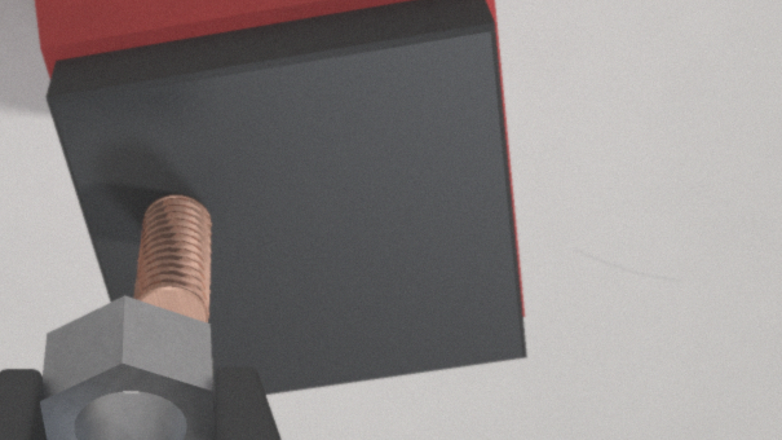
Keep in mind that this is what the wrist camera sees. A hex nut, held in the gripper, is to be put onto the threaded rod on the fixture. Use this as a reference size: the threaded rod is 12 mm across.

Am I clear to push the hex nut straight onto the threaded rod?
Not yet. Tilt the hex nut's tail end 3° left and 6° towards the camera, pivoting on its leading end. Move the hex nut 5 mm right and 22 mm away from the camera. Then slide it straight on.
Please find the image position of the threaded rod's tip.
(170, 317)
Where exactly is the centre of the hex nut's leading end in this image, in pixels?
(132, 358)
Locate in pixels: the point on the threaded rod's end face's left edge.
(133, 314)
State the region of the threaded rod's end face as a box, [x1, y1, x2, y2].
[133, 288, 207, 345]
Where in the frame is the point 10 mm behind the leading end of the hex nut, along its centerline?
(130, 426)
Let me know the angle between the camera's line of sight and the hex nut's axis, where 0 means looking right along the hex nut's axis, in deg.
49°
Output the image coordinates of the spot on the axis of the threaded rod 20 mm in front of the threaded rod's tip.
(163, 414)
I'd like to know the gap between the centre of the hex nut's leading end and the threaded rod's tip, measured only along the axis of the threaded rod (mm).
33 mm
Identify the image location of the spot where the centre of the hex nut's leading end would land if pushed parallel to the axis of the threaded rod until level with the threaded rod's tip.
(149, 198)
